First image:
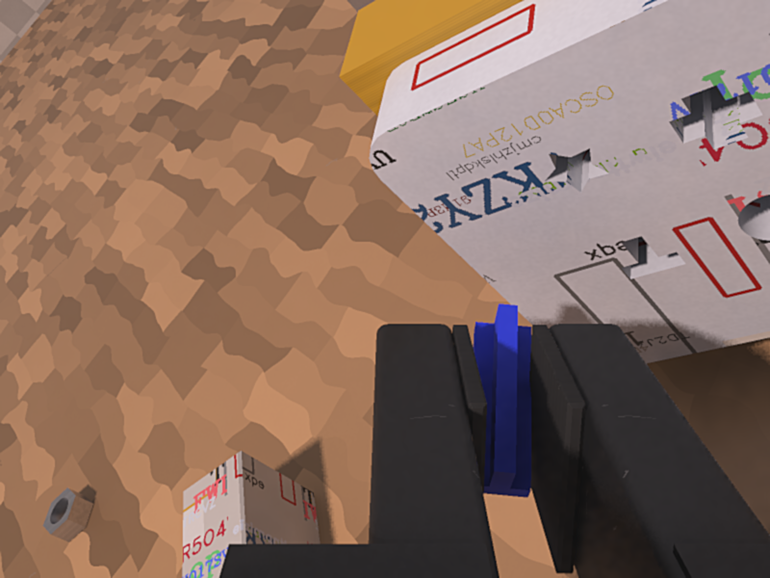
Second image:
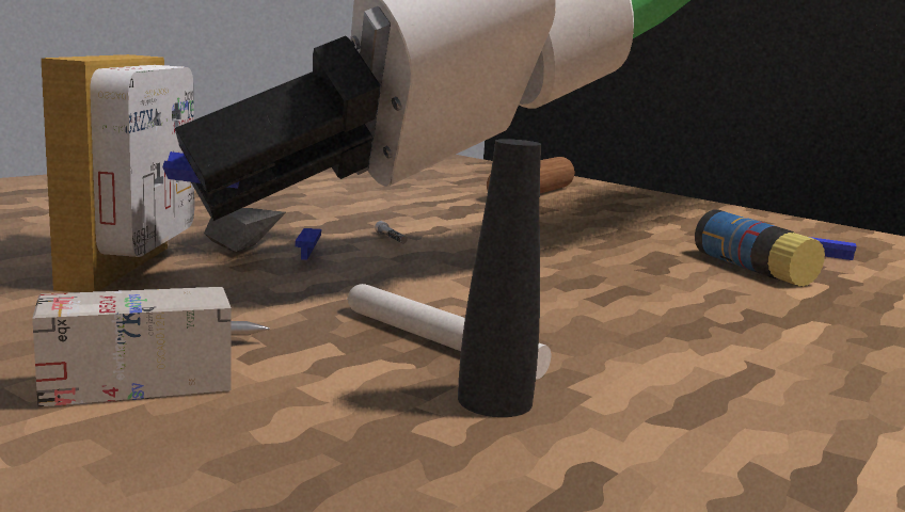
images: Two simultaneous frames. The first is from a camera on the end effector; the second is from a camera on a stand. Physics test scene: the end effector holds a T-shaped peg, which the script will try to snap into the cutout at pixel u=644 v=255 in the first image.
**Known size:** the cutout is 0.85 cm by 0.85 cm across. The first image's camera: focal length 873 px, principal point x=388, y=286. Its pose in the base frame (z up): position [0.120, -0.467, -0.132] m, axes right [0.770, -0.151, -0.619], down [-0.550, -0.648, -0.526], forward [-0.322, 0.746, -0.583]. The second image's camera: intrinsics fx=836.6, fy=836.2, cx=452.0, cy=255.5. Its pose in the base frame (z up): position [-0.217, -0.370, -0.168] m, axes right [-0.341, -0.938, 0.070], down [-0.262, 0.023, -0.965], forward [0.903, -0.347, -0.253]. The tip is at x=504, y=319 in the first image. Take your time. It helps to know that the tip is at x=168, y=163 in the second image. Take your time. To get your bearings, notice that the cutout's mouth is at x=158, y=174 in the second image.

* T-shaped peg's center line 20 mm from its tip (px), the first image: x=501, y=449
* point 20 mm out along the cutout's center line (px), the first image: x=644, y=376
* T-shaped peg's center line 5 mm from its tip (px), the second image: x=182, y=165
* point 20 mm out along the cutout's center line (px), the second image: x=211, y=178
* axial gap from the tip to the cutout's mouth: 1.1 cm
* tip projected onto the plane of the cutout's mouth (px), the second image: x=138, y=160
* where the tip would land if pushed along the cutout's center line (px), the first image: x=511, y=260

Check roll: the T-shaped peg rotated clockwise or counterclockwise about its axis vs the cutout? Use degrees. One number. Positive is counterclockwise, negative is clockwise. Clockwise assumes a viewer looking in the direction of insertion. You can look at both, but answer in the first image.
-40

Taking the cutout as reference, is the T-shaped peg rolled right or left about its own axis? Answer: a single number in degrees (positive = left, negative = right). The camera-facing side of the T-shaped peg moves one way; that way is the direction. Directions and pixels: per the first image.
-40

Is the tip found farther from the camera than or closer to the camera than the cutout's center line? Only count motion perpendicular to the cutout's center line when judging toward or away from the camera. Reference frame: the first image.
farther

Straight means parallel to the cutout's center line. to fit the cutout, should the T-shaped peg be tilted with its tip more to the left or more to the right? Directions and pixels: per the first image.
right

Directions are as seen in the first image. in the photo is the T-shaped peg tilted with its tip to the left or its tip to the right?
left

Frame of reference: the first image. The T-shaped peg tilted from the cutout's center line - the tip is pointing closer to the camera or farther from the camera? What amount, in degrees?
closer, 2°

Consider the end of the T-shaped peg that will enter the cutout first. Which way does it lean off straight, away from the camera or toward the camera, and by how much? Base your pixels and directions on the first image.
Toward the camera, 2°
